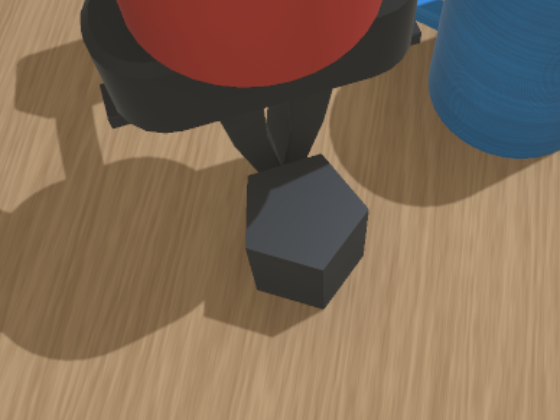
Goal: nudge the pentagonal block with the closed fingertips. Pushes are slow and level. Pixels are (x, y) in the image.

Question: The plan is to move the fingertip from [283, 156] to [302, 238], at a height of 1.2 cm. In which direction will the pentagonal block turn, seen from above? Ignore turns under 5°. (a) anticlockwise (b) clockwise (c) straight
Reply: c
